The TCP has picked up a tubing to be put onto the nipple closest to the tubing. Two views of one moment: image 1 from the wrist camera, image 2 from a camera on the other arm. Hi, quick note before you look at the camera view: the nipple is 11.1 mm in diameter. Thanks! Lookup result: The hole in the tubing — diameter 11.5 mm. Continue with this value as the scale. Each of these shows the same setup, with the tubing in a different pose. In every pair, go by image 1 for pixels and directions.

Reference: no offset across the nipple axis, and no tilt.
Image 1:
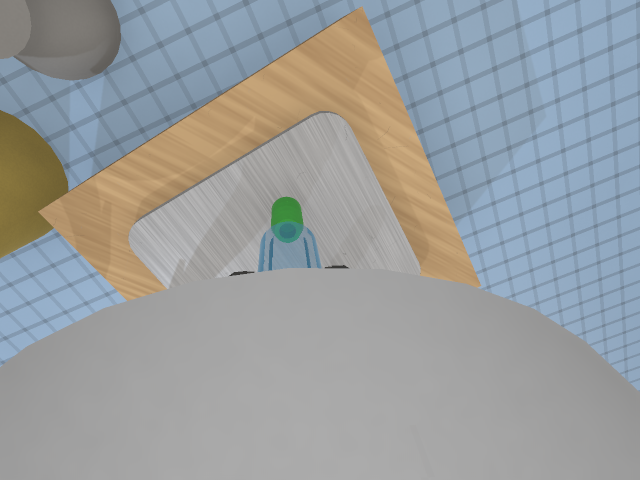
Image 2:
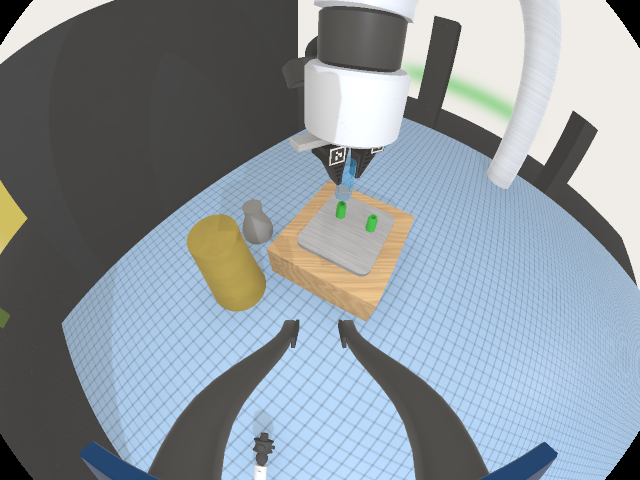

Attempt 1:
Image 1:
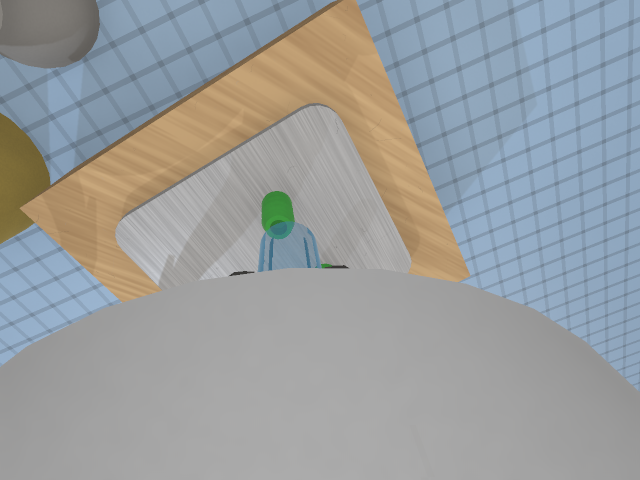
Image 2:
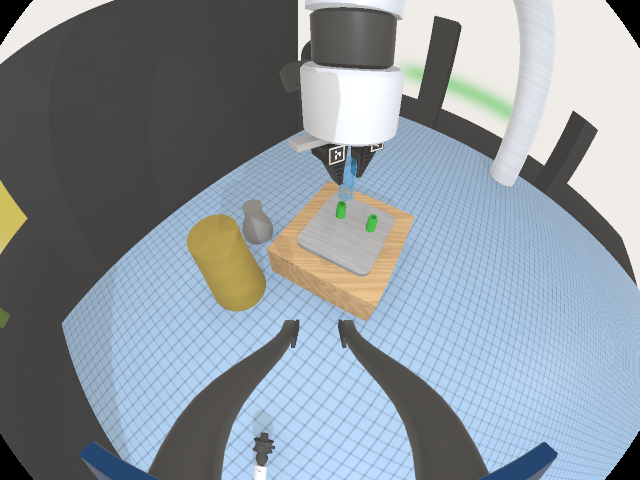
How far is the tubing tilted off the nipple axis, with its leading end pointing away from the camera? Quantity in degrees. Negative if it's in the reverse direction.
3.0
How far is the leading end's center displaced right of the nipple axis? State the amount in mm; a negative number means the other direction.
2
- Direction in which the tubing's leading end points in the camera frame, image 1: [-0.09, -0.44, 0.89]

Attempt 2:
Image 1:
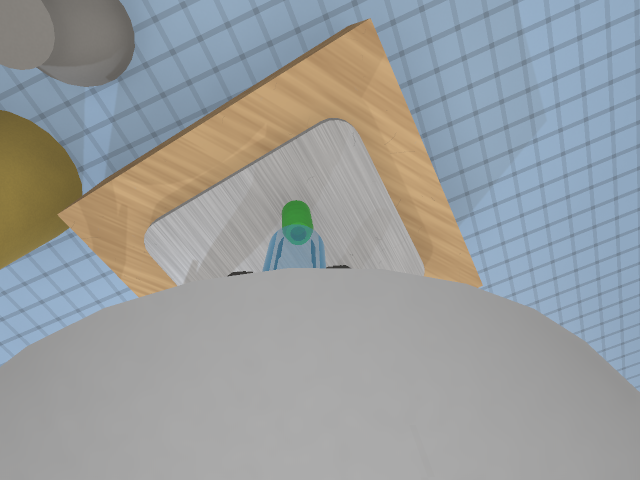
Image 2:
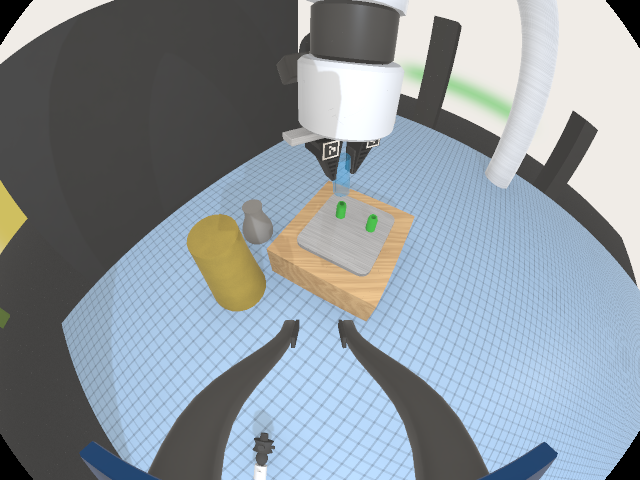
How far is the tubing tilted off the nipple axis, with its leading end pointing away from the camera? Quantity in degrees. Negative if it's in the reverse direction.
3.7
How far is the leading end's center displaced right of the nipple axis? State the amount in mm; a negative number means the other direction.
-1
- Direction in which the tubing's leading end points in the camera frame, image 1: [-0.01, -0.39, 0.92]

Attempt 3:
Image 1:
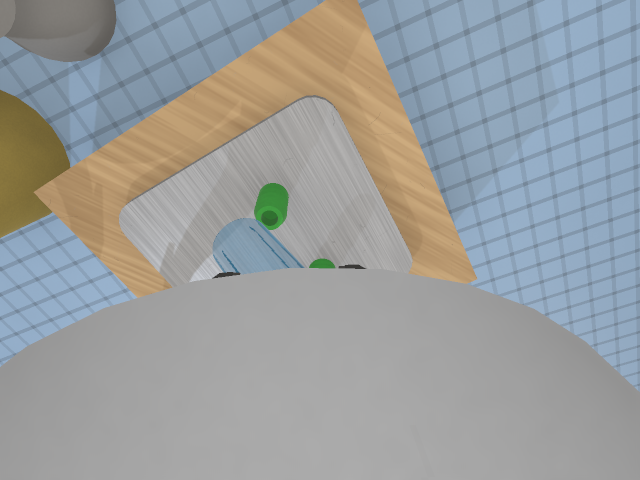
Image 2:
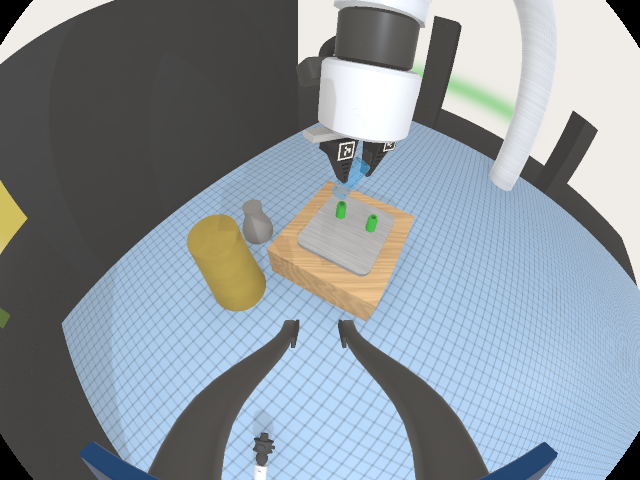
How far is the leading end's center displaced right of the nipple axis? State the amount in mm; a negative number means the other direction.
-6
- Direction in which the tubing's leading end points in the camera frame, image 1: [-0.54, -0.49, 0.68]

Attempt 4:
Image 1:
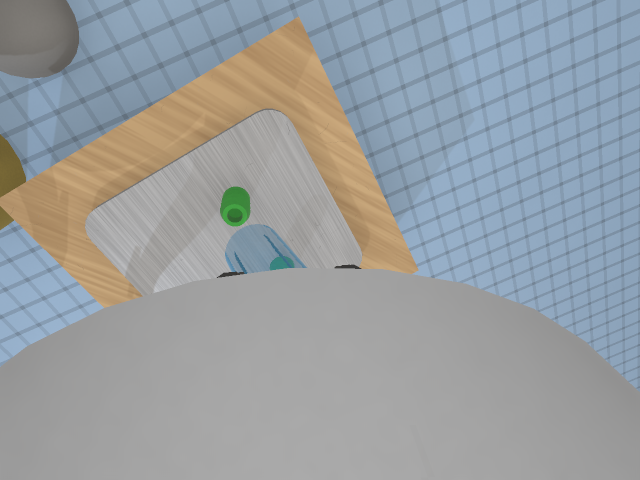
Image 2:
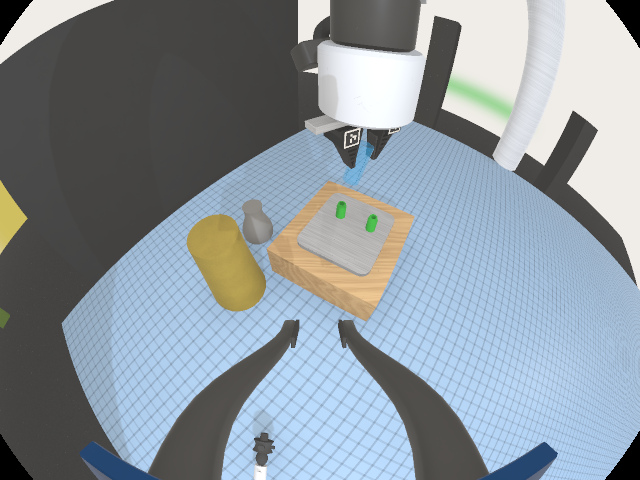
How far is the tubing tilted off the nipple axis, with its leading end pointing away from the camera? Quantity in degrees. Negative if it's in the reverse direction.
0.0
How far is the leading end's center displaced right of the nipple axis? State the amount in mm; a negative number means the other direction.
6
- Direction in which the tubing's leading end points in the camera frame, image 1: [-0.42, -0.40, 0.81]
